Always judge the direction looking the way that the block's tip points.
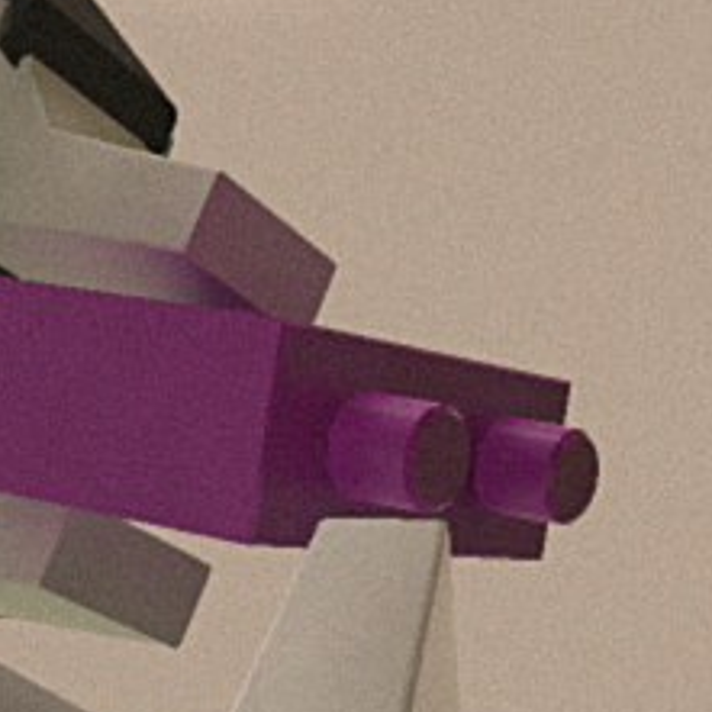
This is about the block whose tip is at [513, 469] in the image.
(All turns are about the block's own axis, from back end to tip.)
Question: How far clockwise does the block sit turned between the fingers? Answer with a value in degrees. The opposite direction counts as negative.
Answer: +17.4
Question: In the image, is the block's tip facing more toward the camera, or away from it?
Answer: Toward
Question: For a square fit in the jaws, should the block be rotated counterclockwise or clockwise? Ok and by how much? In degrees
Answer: 17.4 degrees counterclockwise
